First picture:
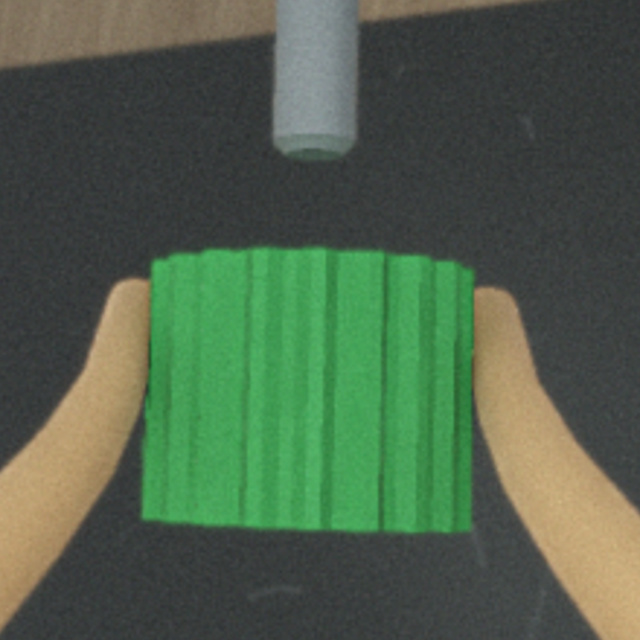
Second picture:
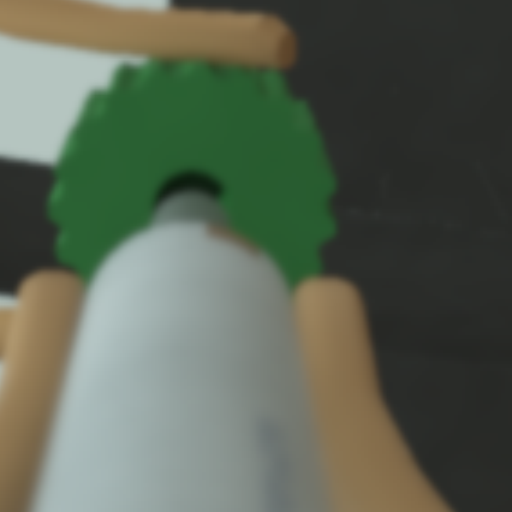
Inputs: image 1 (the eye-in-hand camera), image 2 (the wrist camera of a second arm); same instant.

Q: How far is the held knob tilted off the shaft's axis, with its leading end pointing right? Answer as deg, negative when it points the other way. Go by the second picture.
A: 0.0
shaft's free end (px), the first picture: (314, 154)
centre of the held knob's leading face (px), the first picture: (311, 271)
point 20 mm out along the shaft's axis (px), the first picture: (307, 401)
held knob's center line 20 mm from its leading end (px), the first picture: (304, 522)
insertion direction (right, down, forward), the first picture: [0.03, -0.99, 0.11]
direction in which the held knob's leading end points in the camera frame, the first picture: [0.03, -0.99, 0.11]
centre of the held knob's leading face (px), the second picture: (191, 208)
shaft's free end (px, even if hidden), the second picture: (191, 229)
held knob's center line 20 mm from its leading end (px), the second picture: (192, 170)
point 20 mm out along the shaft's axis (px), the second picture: (192, 187)
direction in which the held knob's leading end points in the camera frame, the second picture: [-0.08, 0.22, -0.97]
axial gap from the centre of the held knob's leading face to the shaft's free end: 9.5 mm
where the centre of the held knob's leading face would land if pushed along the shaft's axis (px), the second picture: (191, 229)
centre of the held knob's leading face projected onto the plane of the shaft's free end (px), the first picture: (314, 154)
